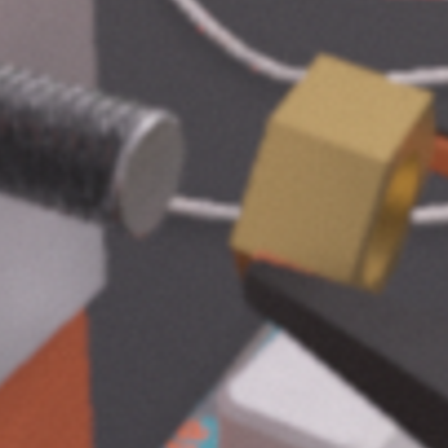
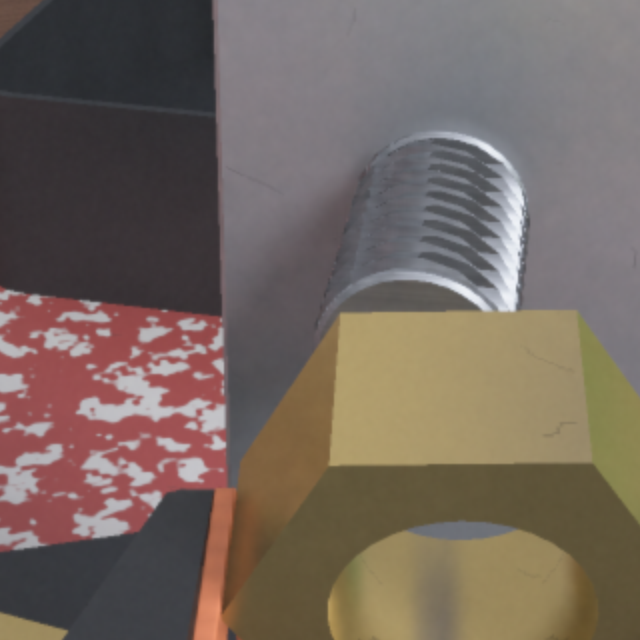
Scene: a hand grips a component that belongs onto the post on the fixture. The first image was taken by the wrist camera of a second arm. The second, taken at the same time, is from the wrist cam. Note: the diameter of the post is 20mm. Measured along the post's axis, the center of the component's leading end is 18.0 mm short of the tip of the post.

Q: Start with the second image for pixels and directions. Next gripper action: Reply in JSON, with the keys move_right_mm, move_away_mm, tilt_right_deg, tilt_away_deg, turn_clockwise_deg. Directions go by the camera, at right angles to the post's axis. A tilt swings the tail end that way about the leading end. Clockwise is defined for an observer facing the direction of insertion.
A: {"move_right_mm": -5.6, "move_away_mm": 3.3, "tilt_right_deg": -6, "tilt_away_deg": -9, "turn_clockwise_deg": 0}
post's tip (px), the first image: (152, 175)
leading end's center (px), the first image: (280, 174)
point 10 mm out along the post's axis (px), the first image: (212, 194)
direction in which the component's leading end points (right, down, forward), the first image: [-0.85, -0.29, 0.43]
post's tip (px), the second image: (412, 363)
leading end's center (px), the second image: (460, 455)
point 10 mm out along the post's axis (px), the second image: (400, 422)
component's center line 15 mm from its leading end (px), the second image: (462, 595)
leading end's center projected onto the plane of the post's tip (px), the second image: (475, 343)
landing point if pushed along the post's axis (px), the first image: (172, 142)
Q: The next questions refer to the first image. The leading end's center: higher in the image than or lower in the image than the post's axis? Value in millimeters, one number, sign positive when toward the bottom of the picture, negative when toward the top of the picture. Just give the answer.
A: -6
